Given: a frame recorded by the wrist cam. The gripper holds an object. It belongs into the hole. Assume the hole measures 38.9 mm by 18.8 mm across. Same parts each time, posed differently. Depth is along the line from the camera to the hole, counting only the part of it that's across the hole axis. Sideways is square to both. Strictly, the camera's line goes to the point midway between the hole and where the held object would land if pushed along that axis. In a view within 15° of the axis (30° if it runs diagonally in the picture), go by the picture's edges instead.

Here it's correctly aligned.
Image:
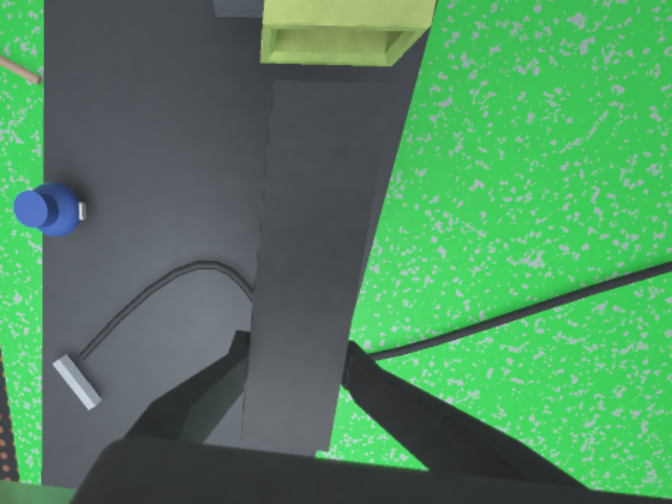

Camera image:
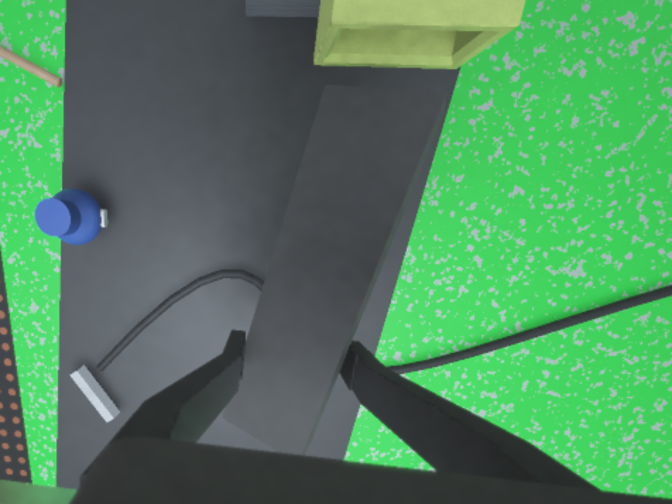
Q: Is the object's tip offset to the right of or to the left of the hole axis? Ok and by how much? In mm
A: 2.4 mm left
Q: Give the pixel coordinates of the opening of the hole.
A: [400, 48]
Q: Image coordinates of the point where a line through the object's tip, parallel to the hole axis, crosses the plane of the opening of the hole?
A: [390, 60]

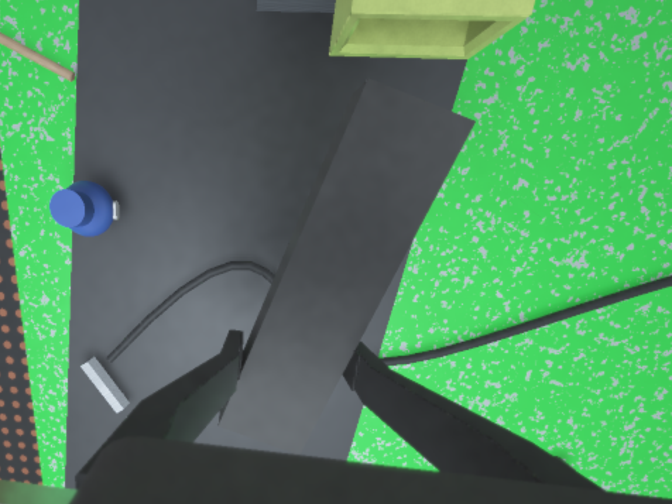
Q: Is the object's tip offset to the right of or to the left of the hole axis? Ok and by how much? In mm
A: 2.0 mm right
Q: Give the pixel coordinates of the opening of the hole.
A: [415, 38]
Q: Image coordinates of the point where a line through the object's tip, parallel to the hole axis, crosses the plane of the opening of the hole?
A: [422, 42]

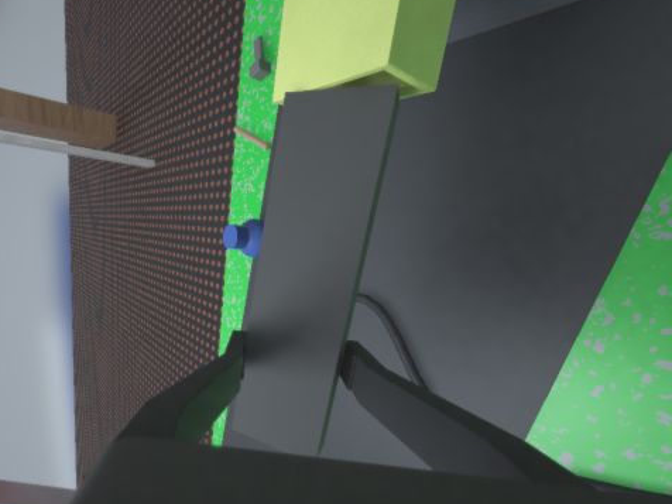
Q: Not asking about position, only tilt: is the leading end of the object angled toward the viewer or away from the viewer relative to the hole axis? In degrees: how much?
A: 3° away
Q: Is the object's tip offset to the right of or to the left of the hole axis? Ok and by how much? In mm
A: 1.5 mm left
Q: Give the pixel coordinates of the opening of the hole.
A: [346, 97]
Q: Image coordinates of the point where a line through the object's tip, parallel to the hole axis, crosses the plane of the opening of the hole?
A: [342, 95]

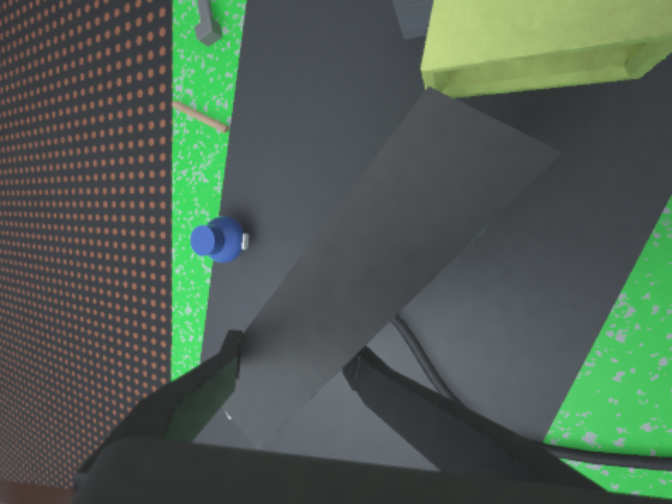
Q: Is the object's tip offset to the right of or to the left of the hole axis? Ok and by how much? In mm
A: 5.7 mm left
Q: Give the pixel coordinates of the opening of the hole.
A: [528, 74]
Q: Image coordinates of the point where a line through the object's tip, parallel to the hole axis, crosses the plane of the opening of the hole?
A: [501, 76]
